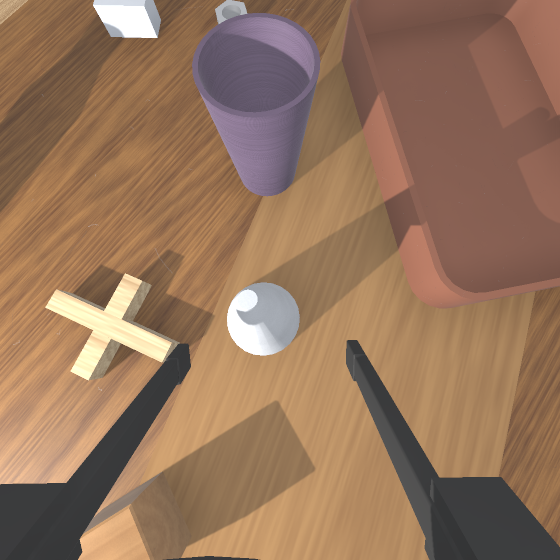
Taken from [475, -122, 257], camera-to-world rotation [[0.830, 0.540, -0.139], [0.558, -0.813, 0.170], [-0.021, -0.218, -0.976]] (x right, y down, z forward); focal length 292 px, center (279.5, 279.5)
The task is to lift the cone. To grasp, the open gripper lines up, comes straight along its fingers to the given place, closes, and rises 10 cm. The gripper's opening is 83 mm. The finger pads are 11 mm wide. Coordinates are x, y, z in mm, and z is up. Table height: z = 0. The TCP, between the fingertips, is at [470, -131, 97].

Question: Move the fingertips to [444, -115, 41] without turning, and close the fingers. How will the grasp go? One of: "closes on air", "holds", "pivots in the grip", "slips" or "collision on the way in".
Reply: holds

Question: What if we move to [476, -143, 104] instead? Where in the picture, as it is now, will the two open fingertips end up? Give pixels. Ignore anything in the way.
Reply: [181, 384] and [347, 380]

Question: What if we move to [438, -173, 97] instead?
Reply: [93, 388] and [251, 385]

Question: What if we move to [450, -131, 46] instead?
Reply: [191, 337] and [307, 334]
